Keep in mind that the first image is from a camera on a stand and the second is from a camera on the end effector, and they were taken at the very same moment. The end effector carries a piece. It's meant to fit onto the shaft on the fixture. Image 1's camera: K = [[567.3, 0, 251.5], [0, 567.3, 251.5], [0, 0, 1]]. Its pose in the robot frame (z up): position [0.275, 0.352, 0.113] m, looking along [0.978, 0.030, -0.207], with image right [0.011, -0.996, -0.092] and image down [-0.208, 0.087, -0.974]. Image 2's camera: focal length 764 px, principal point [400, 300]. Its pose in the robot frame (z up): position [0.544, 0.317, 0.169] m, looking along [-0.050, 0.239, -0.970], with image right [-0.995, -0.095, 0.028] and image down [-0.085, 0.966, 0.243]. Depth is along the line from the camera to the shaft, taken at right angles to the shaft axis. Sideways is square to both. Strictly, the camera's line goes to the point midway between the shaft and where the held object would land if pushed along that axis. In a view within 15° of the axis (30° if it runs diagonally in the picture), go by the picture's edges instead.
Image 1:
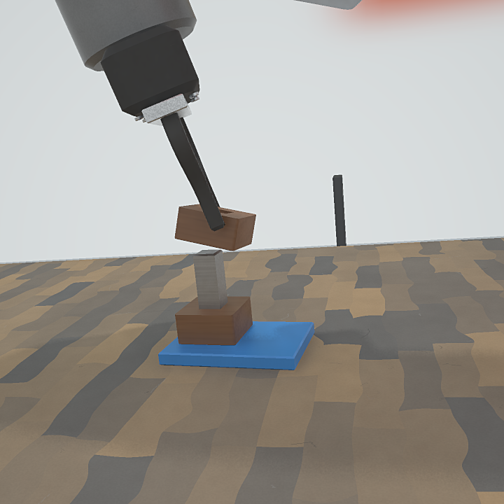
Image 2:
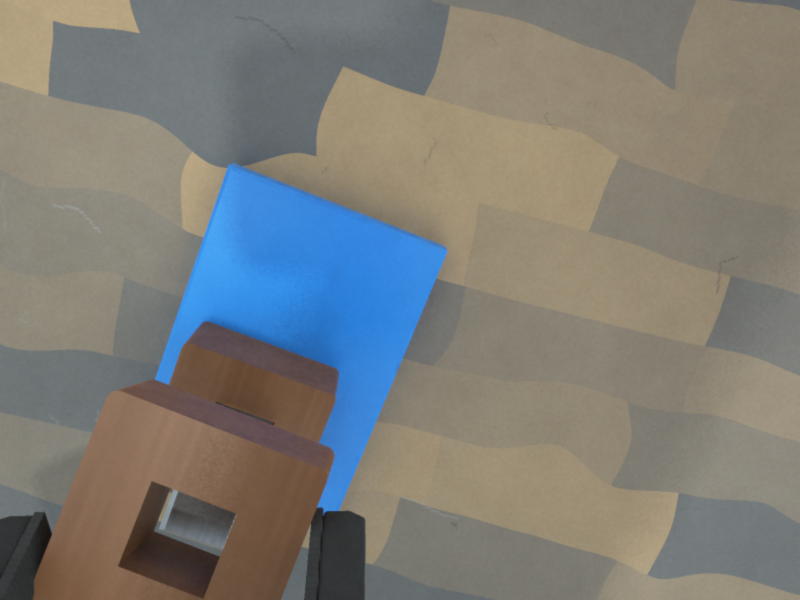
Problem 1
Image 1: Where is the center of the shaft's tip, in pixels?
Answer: [207, 251]
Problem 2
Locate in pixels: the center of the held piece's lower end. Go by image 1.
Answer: [214, 241]
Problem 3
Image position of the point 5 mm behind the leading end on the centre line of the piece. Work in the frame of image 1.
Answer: [215, 232]
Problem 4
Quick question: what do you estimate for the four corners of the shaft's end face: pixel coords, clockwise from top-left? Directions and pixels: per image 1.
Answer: [195, 254], [202, 249], [220, 249], [213, 253]
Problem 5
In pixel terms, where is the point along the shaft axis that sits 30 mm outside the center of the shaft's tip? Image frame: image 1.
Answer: [201, 195]
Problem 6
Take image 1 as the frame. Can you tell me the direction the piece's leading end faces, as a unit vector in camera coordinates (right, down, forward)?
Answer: [-0.16, 0.97, 0.18]
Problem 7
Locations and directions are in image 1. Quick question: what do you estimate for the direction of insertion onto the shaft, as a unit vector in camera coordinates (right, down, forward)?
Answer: [0.09, 0.97, 0.21]
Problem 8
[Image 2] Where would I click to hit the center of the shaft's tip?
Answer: [203, 513]
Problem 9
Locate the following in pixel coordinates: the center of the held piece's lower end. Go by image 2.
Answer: [205, 508]
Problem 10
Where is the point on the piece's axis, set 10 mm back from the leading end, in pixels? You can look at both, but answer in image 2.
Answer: [189, 526]
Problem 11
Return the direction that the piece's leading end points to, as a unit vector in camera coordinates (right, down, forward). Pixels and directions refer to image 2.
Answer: [-0.02, 0.01, 1.00]
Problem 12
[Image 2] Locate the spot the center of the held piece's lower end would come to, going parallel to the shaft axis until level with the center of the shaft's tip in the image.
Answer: [212, 491]
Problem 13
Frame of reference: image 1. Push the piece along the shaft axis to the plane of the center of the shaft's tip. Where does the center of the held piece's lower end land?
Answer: [215, 251]
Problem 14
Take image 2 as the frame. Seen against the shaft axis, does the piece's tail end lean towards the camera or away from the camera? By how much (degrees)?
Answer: 13.2° towards
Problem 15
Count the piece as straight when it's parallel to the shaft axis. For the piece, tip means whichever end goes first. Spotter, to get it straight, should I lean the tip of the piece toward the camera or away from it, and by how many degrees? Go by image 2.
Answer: Toward the camera, 13.2°
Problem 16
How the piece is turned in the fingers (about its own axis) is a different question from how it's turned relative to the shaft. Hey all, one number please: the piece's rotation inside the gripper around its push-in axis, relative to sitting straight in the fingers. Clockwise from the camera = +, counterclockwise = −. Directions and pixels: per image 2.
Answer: 21.8°
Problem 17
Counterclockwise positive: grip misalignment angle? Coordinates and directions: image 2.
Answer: -21.8°
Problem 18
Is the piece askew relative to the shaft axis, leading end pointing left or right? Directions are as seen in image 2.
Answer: right
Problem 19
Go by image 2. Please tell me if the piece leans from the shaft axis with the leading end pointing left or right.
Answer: right
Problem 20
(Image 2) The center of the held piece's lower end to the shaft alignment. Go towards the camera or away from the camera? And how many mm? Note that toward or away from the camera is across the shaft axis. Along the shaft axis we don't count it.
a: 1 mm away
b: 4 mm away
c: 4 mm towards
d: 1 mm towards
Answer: b
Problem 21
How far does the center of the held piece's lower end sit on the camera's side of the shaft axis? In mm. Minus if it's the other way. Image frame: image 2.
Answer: 4
